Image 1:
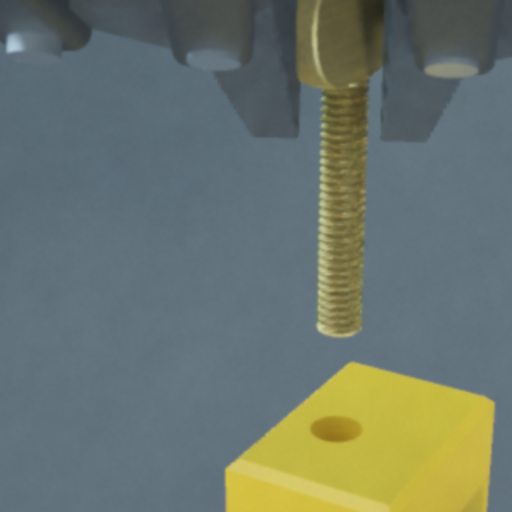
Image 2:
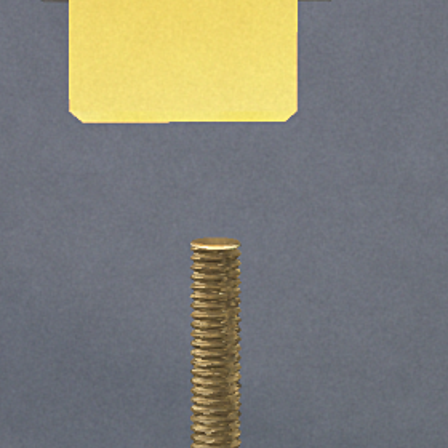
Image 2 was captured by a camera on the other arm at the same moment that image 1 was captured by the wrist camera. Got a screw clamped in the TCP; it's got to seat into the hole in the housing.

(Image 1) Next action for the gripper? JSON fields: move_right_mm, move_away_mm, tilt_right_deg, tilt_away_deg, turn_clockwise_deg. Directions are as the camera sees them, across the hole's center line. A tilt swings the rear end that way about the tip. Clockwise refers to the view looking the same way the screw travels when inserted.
{"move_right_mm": 0.0, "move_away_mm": -0.3, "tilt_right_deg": 0, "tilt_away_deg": 0, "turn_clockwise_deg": 0}
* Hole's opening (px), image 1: (336, 428)
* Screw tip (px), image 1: (339, 327)
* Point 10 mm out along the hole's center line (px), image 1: (338, 361)
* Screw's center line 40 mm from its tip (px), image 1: (347, 20)
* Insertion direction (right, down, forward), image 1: [-0.03, 0.94, 0.34]
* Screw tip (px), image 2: (215, 241)
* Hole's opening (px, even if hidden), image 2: (214, 114)
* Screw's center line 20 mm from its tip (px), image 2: (215, 412)
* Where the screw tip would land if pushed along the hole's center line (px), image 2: (215, 114)
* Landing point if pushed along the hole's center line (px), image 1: (336, 427)
